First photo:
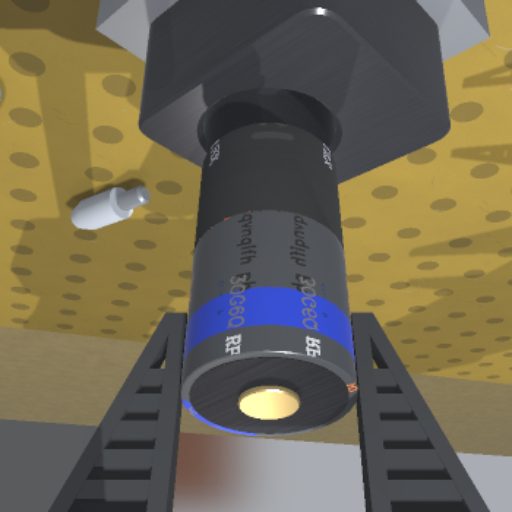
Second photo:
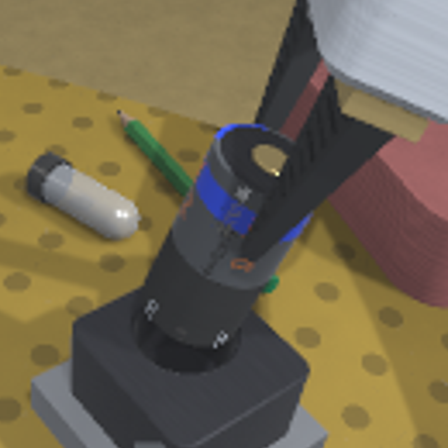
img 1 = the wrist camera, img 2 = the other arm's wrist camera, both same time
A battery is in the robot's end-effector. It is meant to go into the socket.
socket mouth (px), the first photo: (269, 135)
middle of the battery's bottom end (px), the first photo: (269, 175)
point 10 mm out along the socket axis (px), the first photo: (269, 169)
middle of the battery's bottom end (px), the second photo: (190, 305)
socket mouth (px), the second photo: (185, 330)
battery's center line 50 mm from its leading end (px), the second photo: (255, 191)
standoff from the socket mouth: 1.18 cm
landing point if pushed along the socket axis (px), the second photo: (186, 330)
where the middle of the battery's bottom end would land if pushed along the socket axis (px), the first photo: (269, 135)
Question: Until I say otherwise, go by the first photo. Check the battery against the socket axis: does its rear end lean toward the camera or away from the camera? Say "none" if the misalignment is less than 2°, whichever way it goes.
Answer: toward
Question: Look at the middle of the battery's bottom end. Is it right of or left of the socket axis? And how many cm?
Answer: 0.00 cm
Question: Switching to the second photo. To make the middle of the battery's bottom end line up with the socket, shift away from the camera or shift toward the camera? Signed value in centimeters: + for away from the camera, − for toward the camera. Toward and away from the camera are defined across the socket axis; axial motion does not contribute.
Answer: 0.00
